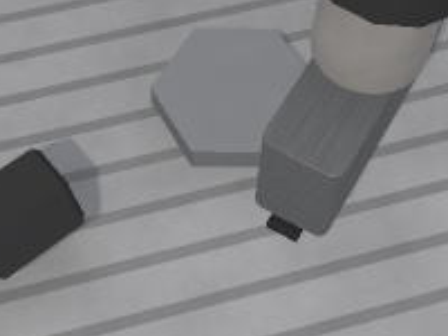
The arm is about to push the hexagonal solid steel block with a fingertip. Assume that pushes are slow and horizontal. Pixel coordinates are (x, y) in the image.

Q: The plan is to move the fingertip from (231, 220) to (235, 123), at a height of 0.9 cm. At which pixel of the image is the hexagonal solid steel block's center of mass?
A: (234, 96)

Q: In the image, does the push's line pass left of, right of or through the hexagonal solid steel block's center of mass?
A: Through it

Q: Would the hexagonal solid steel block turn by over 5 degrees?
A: No
